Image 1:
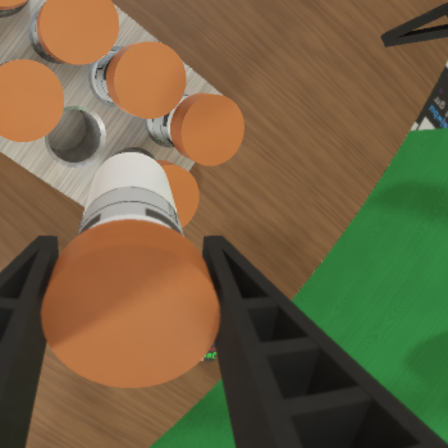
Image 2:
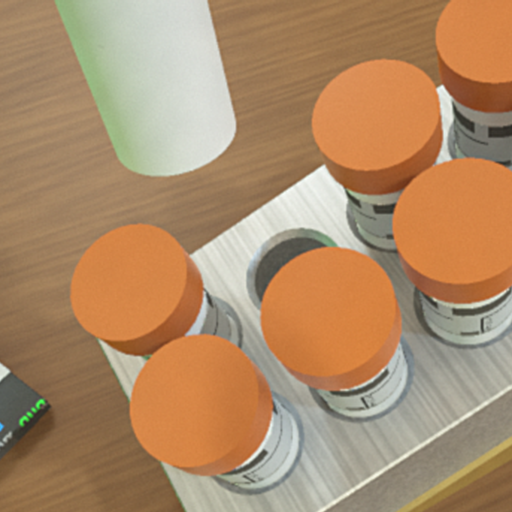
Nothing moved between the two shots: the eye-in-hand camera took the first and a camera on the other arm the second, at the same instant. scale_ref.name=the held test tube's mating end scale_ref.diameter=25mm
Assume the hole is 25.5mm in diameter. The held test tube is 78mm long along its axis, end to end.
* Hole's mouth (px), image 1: (75, 137)
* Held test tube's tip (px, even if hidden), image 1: (130, 188)
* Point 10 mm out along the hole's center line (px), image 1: (80, 140)
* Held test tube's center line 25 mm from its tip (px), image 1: (130, 215)
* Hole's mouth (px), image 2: (294, 274)
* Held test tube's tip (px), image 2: (176, 138)
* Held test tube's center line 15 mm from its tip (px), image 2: (155, 72)
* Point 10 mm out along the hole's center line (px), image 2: (286, 259)
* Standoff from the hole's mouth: 70.6 mm
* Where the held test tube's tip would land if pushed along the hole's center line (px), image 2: (271, 279)
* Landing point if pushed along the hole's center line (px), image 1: (83, 149)
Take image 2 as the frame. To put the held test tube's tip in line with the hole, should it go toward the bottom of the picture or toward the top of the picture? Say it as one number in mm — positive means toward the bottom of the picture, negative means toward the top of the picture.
-0.9
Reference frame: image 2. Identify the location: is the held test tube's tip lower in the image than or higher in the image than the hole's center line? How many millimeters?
Lower, 0.9 mm
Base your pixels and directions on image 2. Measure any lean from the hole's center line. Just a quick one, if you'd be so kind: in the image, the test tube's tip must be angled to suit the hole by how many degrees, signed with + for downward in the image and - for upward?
-18°
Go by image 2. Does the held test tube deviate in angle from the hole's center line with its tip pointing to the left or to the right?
Left
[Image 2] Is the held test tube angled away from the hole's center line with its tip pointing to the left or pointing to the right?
Left
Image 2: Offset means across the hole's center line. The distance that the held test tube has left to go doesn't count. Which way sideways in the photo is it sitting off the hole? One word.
left
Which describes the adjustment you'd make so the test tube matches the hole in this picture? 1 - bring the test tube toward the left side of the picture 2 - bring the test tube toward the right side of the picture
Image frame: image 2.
2
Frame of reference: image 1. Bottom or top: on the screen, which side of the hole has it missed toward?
bottom
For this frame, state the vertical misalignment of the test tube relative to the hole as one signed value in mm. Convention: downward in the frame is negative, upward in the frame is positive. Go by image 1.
-6.2 mm
